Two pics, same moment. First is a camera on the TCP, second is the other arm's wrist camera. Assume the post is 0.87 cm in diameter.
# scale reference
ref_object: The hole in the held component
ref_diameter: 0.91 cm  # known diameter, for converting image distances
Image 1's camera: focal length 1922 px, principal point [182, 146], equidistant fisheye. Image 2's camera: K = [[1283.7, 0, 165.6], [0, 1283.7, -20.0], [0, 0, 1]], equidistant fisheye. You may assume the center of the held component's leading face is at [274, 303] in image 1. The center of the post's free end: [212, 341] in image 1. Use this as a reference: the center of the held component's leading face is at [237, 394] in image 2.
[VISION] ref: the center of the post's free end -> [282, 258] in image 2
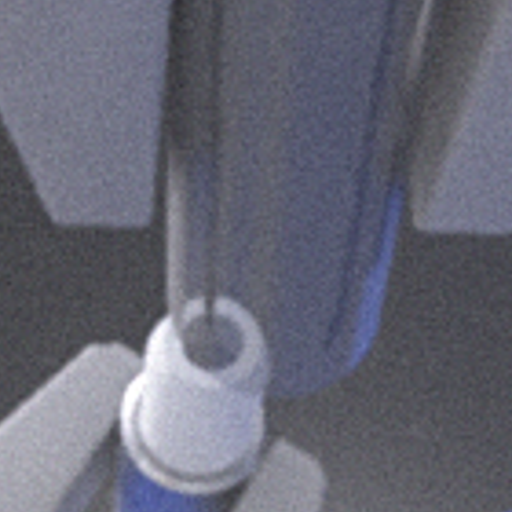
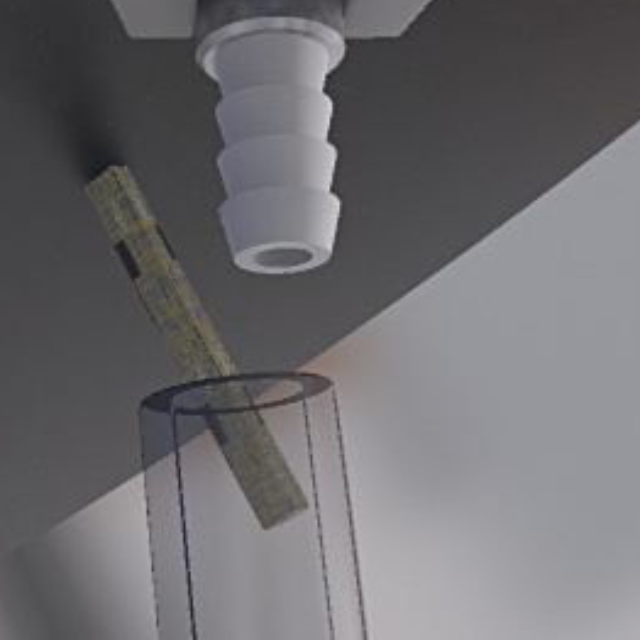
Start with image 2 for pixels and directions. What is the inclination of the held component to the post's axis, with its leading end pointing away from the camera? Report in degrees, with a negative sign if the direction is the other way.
-1

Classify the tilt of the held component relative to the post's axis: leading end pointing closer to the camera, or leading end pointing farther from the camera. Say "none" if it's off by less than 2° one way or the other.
none

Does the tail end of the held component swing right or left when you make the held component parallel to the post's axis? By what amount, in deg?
left, 4°

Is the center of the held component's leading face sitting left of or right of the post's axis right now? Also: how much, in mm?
left, 3.5 mm

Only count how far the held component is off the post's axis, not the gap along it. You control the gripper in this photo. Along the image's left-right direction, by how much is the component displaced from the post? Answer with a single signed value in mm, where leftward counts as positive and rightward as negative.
+3.5 mm

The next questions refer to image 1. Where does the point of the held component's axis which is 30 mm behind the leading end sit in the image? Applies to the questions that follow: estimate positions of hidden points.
[301, 37]

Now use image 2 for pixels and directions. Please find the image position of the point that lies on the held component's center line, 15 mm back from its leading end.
[260, 612]

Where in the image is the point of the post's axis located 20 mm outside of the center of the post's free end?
[296, 540]

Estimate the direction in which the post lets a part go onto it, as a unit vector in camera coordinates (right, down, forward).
[-0.02, -0.85, 0.52]

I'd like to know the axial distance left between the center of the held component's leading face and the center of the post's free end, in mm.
9.7 mm

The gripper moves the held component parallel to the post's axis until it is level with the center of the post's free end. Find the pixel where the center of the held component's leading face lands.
[232, 261]

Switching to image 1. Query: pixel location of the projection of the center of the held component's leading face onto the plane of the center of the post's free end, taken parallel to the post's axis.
[260, 359]
